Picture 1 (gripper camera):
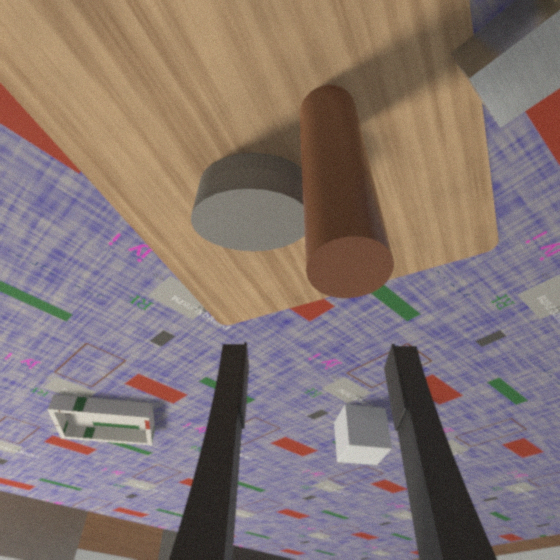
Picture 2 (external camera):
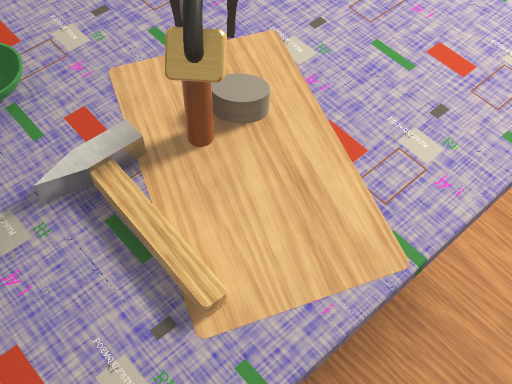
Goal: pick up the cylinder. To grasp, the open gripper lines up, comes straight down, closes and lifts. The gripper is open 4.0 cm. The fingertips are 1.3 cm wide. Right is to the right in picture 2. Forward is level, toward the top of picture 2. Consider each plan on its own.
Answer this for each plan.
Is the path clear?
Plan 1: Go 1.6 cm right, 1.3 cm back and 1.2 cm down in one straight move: Yes.
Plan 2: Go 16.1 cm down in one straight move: No.
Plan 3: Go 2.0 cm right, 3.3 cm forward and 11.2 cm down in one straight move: No.
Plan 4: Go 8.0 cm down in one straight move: No.
